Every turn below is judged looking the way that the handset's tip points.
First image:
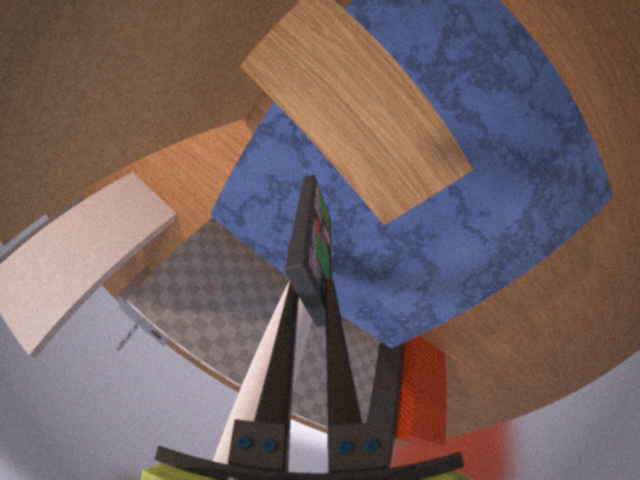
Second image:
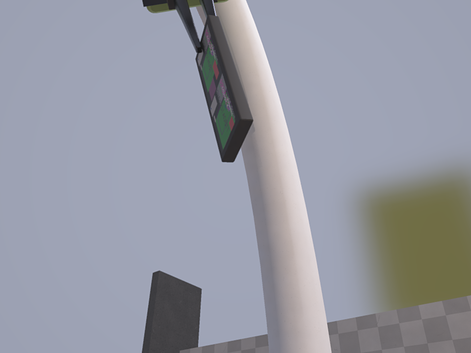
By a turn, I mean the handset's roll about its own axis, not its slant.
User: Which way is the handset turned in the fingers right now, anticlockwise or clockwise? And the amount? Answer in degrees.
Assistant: 18.7° anticlockwise
